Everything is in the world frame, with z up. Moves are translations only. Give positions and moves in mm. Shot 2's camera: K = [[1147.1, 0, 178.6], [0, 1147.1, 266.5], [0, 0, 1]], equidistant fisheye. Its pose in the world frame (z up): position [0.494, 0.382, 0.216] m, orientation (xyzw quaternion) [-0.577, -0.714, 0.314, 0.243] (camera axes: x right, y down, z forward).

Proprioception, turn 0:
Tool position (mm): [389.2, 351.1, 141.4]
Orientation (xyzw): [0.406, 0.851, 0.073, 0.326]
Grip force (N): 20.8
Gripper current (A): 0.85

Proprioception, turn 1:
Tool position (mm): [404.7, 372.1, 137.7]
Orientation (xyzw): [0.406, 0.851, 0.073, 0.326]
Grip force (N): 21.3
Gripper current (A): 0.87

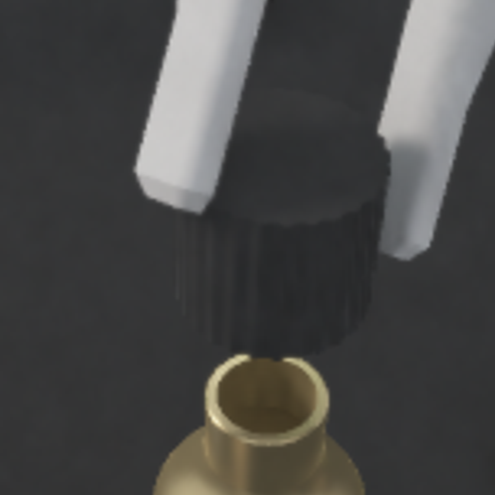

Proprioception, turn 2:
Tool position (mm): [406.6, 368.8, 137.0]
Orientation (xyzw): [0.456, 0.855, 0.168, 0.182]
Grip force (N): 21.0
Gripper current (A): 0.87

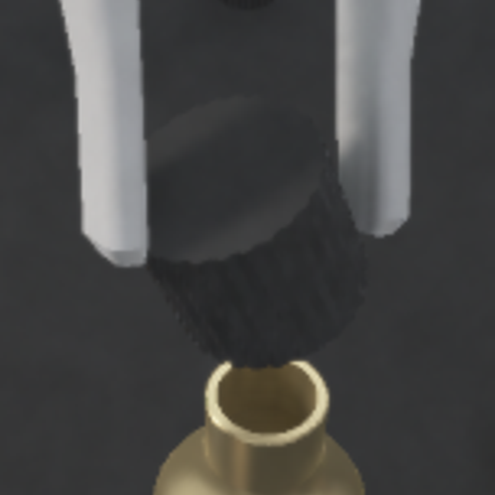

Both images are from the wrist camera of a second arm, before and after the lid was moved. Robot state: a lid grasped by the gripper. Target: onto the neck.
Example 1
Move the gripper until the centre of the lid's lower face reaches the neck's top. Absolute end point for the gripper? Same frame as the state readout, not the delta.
[406.7, 368.8, 118.4]
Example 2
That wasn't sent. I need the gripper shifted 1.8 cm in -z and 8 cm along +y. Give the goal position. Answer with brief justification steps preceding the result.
Now at [406.6, 368.8, 137.0]
Move by [0.0, 80.0, -18.0]
x: 406.6 + 0.0 = 406.6
y: 368.8 + 80.0 = 448.8
z: 137.0 - 18.0 = 119.0
So: [406.6, 448.8, 119.0]
